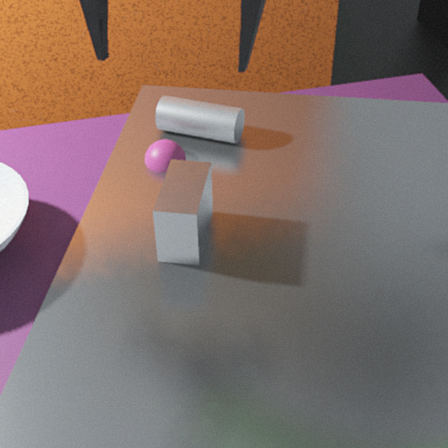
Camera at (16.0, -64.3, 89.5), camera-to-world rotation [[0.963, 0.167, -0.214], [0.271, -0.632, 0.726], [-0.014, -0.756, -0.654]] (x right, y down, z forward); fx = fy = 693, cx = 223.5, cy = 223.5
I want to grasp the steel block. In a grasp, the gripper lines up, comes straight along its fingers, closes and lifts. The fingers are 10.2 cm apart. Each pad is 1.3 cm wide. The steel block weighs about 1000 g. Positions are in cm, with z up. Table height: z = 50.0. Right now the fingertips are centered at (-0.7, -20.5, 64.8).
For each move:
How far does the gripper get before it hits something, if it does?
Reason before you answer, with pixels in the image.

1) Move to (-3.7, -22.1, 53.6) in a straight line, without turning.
Path of the gripper's tip: (171, 65) to (140, 190)
Height above the table: 14.8 cm to 3.6 cm
After 9.8 cm, a finger hits the steel block at (206, 177).
Answer: About 9.8 cm
